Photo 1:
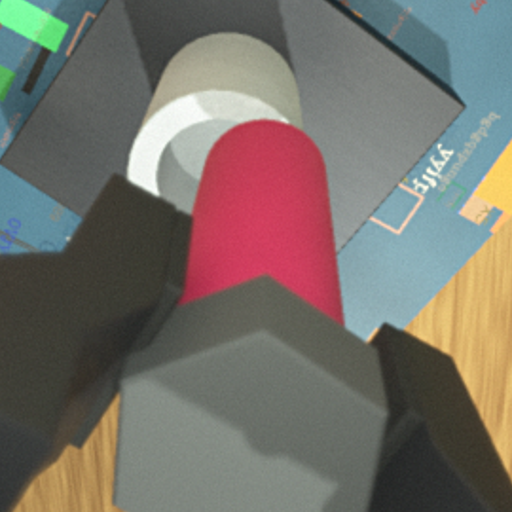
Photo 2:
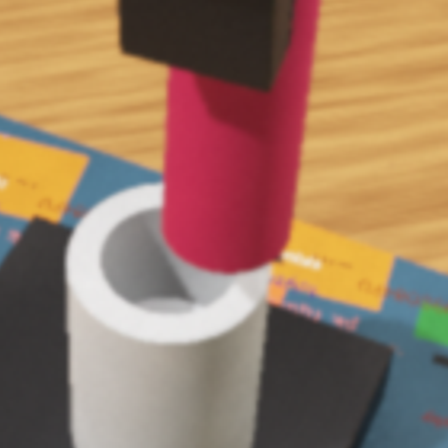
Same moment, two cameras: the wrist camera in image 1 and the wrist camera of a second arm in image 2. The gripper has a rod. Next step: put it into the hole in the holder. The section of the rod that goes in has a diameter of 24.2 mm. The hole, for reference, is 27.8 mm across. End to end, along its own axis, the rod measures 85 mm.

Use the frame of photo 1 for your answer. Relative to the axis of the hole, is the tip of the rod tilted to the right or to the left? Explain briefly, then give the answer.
Tip at (264, 178)
50 mm back along its center line: (256, 301)
If it were straight, that would be at (265, 305)
The difference has a component of 9.3 px to the left
At about 7.04 px/mm, that's 9.3 / 7.04 = 1.3 mm
Its back end leans asin(1.3 / 50) = 1° that way, so its tip points to the right
=> right
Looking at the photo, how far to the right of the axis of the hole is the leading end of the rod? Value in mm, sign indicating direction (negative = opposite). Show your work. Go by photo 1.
Tip at (264, 178), hole at (218, 179)
Gap along the axis ≈ 20.2 mm
Pushed straight in, it lands at (264, 144)
Its miss has a component of 43.6 px to the right
Scale that way ≈ 4.58 px/mm
Offset = 43.6 / 4.58 = 9.5 mm
=> 9.5
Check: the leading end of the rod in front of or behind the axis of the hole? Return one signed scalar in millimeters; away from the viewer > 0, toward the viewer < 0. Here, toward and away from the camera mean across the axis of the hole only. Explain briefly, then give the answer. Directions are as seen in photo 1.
Photo 1: tip at (264, 178), hole at (218, 179)
Photo 2: tip at (226, 224), hole at (169, 258)
Let g be the gap along the axis, d the offset away from photo 1's camera, and s the offset to the right in photo 1
s ≈ 9.5 mm
In photo 1 it looks -1.3 mm out along the axis: 0.37 g + 0.93 d - 0.06 s = -1.3
In photo 2 it looks 6.7 mm out along the axis: 0.63 g - 0.13 d - 0.76 s = 6.7
Solving: g = 20.3 mm, d = -8.8 mm
=> -8.8
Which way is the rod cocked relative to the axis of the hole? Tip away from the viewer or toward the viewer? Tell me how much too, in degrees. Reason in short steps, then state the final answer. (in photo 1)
Tip at (264, 178)
50 mm back along its center line: (256, 301)
If it were straight, that would be at (265, 305)
The difference has a component of 3.9 px toward the viewer
At about 6.18 px/mm, that's 3.9 / 6.18 = 0.6 mm
Its back end leans asin(0.6 / 50) = 1° that way, so its tip points away from the viewer
=> away, 1 deg
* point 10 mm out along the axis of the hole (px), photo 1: (216, 196)
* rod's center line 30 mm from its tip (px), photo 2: (236, 106)
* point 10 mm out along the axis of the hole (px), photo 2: (170, 225)
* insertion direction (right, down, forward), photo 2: [-0.03, 0.69, 0.72]
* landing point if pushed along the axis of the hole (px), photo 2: (221, 292)
